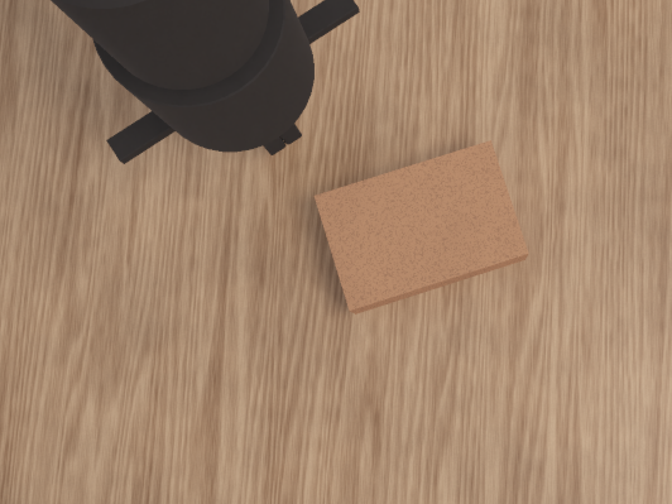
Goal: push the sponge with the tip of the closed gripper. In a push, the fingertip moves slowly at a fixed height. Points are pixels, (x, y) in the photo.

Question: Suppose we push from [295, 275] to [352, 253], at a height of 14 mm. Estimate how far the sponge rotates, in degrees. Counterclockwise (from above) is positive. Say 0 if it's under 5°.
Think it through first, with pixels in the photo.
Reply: In the photo, it goes mostly right.
The center of mass is at [422, 228].
The push's line passes through the center of mass.
Pushing right, through the center of mass, slides it with almost no turn.
Answer: 0
